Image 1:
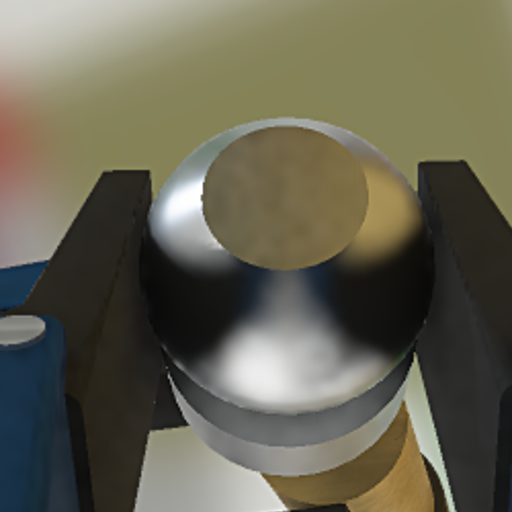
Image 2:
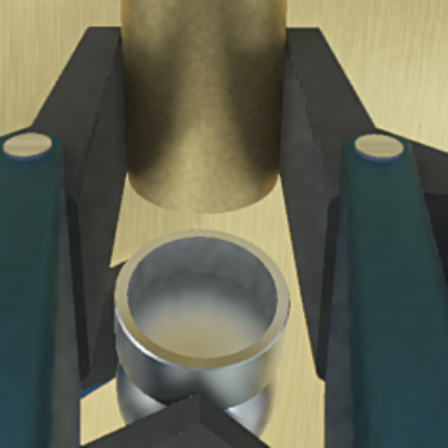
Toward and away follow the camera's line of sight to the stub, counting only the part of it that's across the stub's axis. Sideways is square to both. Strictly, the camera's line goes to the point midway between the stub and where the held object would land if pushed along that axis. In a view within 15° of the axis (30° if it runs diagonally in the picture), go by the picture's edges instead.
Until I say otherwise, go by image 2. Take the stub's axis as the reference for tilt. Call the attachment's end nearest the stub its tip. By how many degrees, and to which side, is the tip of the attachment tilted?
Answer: 2° to the right
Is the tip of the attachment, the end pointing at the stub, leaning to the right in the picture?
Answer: Yes
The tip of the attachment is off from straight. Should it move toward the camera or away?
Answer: away
